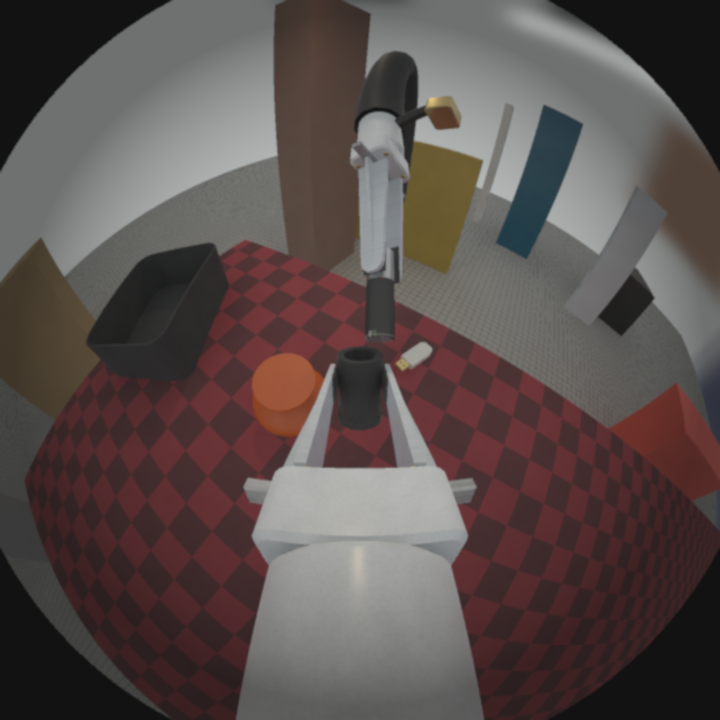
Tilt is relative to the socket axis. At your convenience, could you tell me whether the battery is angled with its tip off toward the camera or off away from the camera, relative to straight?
Toward

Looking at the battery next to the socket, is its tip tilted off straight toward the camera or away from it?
Its tip is tilted off toward the camera.

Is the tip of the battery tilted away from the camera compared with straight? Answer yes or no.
no

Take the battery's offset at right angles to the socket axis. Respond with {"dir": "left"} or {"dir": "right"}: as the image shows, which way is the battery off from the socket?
{"dir": "right"}

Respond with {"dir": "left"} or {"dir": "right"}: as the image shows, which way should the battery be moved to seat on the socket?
{"dir": "left"}

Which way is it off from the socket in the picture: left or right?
Right
